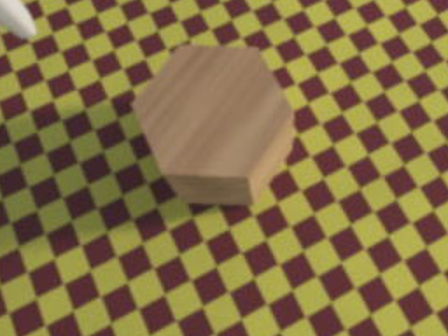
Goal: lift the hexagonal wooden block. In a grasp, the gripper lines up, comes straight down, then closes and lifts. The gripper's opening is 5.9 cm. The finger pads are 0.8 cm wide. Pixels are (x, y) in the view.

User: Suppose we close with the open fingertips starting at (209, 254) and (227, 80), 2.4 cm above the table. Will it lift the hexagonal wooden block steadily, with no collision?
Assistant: No
